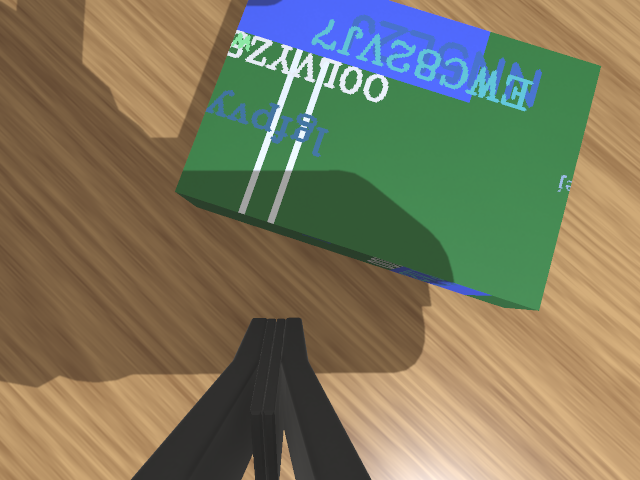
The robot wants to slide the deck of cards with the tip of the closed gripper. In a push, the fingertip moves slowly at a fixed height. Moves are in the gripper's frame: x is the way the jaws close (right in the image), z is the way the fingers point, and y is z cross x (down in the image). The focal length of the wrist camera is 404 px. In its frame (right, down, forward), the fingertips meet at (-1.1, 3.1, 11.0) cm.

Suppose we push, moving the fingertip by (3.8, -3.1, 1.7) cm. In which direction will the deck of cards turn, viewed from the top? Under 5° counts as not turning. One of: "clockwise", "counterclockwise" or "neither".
counterclockwise

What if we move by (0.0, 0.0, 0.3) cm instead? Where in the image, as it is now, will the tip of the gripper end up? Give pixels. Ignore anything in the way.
(279, 345)

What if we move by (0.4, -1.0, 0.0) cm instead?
(293, 319)
